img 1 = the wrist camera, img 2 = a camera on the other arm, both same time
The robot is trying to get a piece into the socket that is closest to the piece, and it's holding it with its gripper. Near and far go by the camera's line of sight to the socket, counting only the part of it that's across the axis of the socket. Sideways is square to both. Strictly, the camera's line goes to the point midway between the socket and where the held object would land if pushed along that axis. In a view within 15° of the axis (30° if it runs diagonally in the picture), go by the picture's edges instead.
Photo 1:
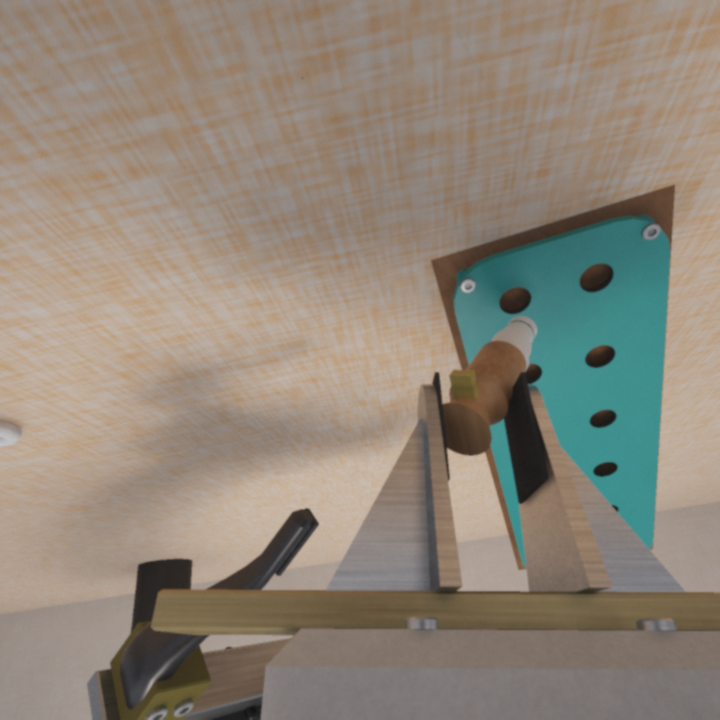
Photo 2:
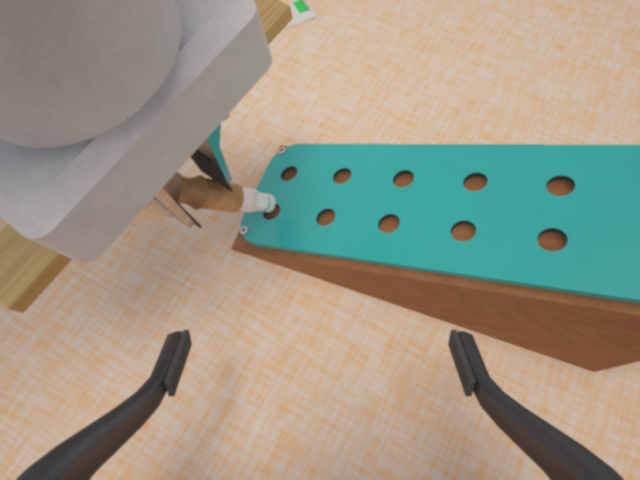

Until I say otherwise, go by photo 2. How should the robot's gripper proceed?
Tilt the piece's rear end 30° to the right and 6° away from the viewer, pivoting on its leading end. Move the piece 2 mm to the left and 4 mm away from the viewer. Then push it straight in.
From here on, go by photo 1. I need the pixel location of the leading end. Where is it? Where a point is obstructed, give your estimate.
[522, 328]
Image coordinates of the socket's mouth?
[515, 300]
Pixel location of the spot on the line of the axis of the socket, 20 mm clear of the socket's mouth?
[534, 340]
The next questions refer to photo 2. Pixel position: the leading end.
[269, 203]
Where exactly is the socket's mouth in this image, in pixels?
[271, 211]
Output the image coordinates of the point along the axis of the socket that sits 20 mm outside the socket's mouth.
[250, 186]
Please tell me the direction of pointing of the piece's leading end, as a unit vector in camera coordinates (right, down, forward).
[0.67, 0.05, 0.74]
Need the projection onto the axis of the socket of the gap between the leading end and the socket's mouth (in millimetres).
8
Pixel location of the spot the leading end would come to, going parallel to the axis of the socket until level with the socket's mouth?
[278, 213]
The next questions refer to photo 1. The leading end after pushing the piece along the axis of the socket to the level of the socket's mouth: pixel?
[515, 312]
